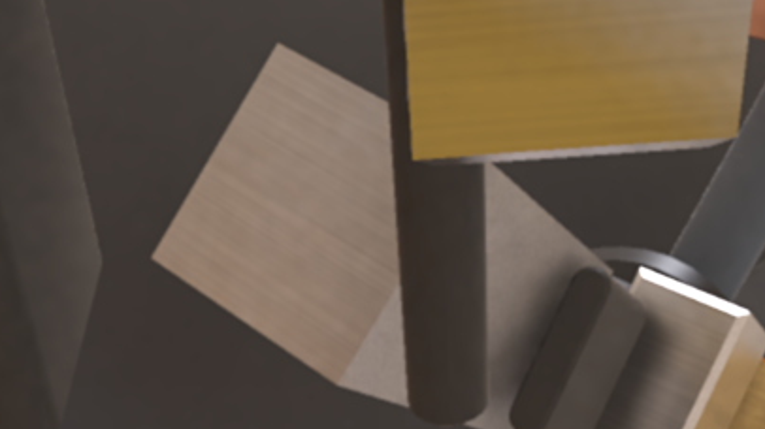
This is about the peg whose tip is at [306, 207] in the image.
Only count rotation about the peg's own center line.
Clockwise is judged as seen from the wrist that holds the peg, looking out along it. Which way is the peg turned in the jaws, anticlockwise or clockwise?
anticlockwise
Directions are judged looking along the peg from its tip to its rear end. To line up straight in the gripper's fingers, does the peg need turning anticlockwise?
yes
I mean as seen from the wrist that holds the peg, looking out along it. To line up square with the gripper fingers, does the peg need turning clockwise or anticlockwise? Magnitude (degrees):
6.6° clockwise
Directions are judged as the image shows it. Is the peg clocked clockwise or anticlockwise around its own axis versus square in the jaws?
clockwise
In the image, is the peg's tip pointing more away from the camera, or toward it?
toward
